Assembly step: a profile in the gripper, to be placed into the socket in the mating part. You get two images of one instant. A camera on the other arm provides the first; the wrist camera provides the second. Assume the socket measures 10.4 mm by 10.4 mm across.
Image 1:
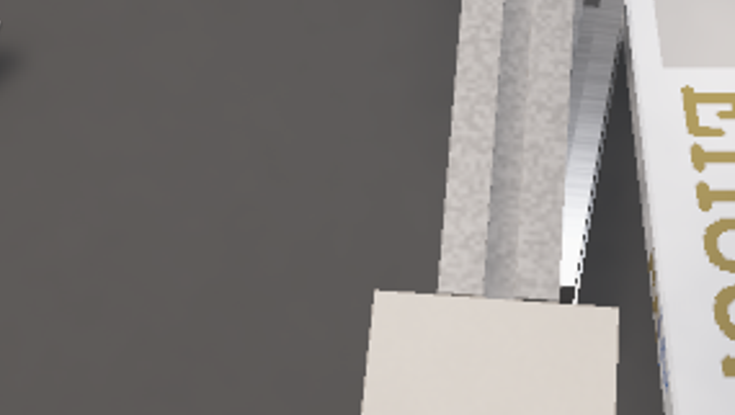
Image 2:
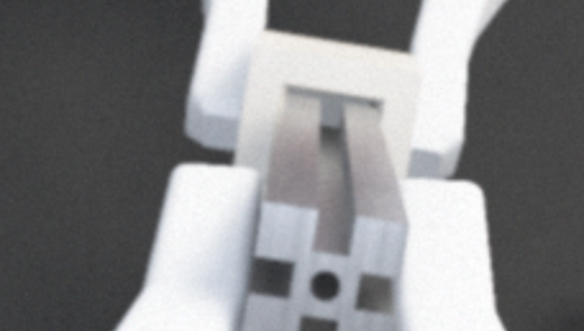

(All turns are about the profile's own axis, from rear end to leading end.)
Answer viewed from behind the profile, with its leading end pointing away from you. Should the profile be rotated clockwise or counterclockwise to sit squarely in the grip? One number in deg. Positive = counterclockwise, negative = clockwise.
6
